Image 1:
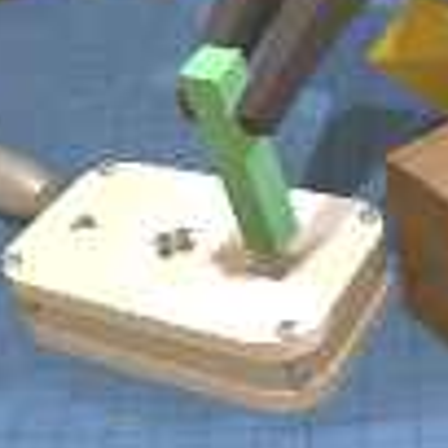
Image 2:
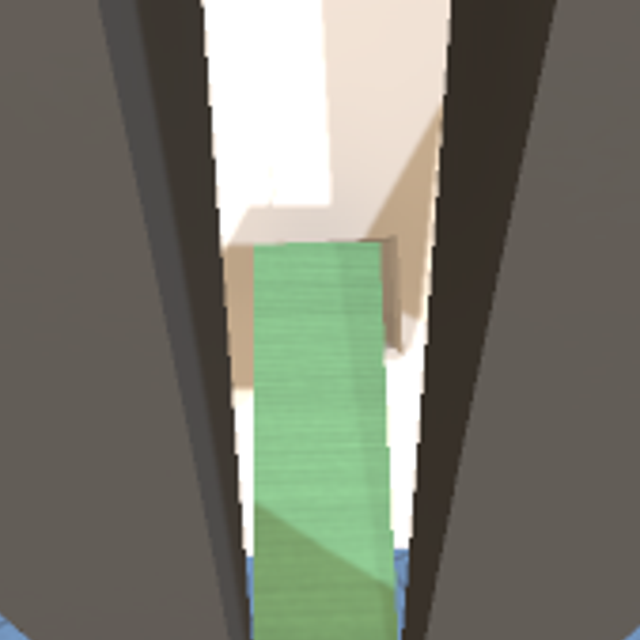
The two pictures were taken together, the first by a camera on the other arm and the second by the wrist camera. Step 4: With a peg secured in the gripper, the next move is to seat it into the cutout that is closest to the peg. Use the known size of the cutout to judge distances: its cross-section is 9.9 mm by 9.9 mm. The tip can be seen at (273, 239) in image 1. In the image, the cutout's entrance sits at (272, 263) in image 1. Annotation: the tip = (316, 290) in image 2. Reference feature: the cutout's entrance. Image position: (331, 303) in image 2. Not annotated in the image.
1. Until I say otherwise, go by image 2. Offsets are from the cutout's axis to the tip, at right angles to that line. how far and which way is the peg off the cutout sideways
1.2 mm left
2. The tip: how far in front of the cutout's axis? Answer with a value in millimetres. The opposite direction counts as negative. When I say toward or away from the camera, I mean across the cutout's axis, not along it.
3.7
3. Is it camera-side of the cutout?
Yes.
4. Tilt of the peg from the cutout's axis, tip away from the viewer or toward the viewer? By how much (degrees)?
Toward, 11 deg
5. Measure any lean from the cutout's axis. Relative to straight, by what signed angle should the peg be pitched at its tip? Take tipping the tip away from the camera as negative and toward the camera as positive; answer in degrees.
-11°
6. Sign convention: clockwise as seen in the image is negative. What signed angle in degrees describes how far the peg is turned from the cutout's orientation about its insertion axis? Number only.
-4
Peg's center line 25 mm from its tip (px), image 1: (245, 162)
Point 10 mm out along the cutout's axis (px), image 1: (265, 229)
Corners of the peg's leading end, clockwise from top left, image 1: (267, 220), (300, 229), (281, 258), (247, 249)
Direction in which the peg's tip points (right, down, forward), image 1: [0.26, 0.76, 0.60]
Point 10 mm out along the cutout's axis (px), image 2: (331, 379)
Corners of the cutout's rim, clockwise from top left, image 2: (263, 251), (391, 243), (396, 352), (274, 359)
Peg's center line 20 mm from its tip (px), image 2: (321, 494)
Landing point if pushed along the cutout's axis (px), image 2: (316, 261)
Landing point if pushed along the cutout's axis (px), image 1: (276, 252)
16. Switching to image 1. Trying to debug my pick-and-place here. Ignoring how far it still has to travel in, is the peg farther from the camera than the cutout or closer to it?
Farther
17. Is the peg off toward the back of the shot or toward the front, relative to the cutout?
Toward the back
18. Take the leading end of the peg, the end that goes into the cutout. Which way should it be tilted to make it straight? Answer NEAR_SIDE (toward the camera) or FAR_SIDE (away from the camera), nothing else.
NEAR_SIDE
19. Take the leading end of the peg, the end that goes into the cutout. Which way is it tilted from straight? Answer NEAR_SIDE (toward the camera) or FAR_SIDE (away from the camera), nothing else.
FAR_SIDE
